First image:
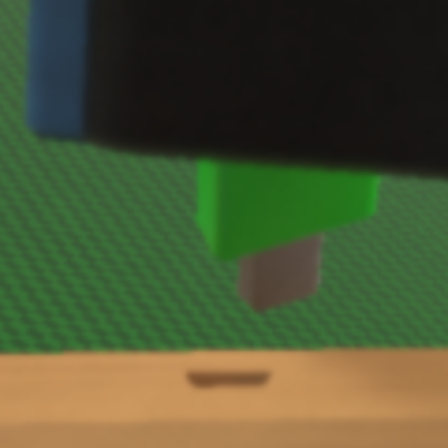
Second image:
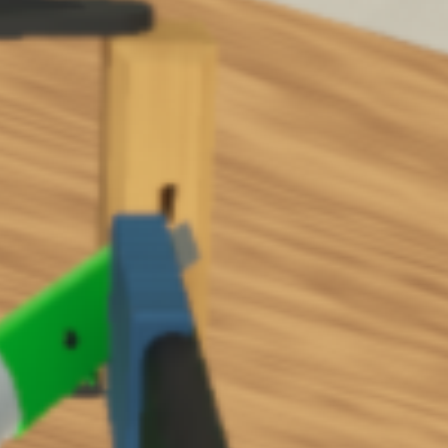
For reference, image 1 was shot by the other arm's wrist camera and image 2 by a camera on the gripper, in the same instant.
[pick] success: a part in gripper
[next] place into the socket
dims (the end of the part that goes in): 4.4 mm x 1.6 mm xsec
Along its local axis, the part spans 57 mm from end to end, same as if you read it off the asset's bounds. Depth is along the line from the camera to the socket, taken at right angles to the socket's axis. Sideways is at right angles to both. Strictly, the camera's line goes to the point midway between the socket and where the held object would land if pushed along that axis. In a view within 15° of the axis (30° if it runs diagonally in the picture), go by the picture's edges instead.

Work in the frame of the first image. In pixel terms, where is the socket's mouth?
(228,379)
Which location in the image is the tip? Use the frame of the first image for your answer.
(280,293)
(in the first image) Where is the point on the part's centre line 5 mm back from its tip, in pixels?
(284,236)
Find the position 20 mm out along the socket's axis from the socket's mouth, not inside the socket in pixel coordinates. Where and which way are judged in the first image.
(218,10)
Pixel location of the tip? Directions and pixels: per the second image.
(188,240)
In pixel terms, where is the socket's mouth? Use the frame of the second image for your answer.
(167,203)
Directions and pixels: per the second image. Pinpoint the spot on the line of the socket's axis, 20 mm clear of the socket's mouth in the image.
(189,261)
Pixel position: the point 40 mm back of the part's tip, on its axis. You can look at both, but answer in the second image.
(8,377)
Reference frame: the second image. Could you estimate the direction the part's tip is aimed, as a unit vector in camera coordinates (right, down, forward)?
[0.51, -0.23, 0.83]
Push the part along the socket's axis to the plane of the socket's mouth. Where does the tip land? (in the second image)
(184,228)
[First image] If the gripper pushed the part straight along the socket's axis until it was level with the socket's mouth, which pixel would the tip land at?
(281,361)
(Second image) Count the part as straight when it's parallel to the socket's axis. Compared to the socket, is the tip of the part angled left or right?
Right.
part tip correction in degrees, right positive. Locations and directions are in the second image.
-28.7
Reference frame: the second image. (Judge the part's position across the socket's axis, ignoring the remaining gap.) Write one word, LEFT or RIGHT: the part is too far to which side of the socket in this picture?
RIGHT
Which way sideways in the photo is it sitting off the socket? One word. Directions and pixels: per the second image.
right
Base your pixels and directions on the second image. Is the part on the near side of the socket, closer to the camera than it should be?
No
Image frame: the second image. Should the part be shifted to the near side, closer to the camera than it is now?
Yes
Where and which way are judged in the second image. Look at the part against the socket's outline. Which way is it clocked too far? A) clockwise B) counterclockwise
B
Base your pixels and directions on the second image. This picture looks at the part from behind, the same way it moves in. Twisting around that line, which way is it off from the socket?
Counterclockwise.
